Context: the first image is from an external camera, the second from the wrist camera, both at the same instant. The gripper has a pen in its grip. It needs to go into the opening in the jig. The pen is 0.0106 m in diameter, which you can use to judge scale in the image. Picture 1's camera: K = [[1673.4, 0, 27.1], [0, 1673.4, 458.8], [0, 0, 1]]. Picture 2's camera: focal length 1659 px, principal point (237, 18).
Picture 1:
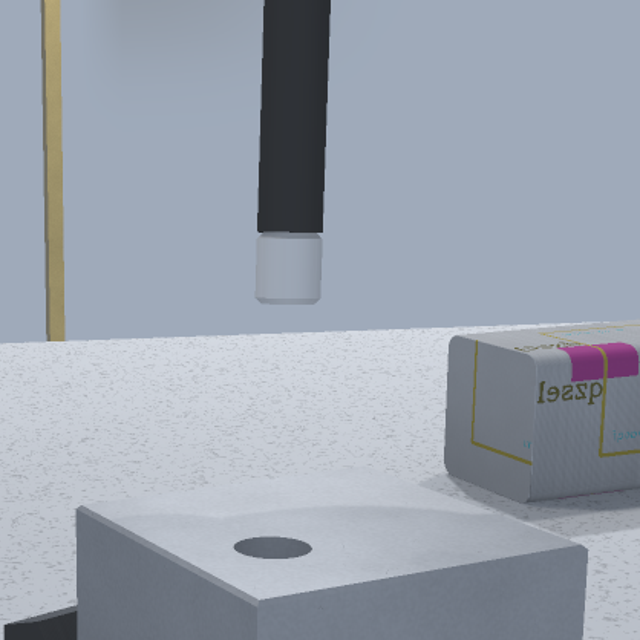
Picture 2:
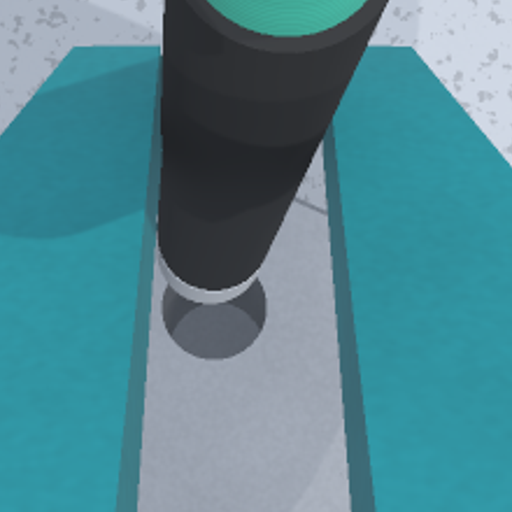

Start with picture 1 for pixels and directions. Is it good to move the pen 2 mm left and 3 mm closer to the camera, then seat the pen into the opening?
Not yet. Tilt the pen's rear end 7° closer to the camera, pivoting on its leading end. Then make that move, and slide it straight in.

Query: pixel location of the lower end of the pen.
(287, 303)

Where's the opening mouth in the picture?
(272, 547)

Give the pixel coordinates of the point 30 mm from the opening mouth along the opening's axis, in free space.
(275, 371)

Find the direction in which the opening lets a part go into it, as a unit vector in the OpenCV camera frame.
[0.02, 0.97, 0.24]

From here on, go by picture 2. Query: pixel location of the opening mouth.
(214, 307)

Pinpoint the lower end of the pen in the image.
(209, 251)

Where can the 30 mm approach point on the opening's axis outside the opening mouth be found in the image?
(210, 246)

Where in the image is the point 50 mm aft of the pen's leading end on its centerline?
(233, 151)

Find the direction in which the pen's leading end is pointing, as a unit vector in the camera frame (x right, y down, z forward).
[-0.05, 0.28, 0.96]

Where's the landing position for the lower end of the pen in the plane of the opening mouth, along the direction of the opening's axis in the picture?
(214, 334)

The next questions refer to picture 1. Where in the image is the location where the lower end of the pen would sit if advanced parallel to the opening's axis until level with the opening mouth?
(283, 543)
